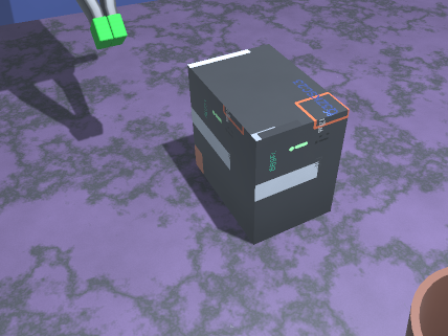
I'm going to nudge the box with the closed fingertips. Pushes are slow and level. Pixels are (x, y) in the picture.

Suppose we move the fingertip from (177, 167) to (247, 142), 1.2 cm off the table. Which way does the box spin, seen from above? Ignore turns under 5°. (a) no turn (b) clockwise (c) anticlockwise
b
